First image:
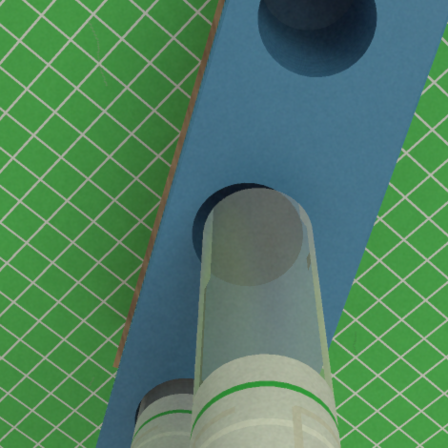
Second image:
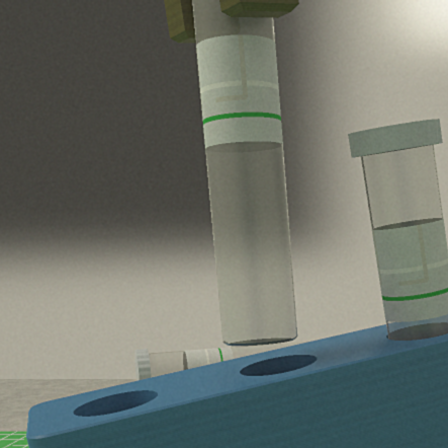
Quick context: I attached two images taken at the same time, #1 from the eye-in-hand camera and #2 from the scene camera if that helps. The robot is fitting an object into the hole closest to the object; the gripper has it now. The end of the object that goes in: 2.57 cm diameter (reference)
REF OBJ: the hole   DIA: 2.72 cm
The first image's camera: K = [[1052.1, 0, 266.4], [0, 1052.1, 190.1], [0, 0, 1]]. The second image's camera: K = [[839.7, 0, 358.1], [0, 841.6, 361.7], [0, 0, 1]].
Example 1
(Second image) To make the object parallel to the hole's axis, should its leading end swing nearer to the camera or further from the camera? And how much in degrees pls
5° further
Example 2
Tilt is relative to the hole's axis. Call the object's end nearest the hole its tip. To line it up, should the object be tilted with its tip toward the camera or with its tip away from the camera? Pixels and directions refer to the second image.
Tilt it 5° with its tip away from the camera.
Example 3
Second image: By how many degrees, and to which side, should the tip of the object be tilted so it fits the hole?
6° to the right
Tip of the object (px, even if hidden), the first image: (258, 234)
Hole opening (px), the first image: (247, 235)
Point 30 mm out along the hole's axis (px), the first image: (244, 286)
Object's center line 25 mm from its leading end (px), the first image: (259, 292)
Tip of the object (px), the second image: (260, 341)
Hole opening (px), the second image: (278, 365)
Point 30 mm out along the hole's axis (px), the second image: (262, 279)
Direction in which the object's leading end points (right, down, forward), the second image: [0.07, 0.99, 0.12]
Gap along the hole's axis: 9.0 mm
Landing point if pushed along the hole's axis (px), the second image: (265, 367)
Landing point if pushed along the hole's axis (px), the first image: (258, 221)
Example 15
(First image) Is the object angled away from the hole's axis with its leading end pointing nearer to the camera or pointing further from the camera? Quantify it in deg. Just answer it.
8° nearer
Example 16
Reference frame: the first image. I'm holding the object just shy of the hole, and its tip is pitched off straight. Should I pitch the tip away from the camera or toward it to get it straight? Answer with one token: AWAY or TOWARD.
AWAY
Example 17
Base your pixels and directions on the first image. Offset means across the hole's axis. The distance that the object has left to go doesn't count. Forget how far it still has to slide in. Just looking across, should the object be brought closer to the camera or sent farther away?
farther away
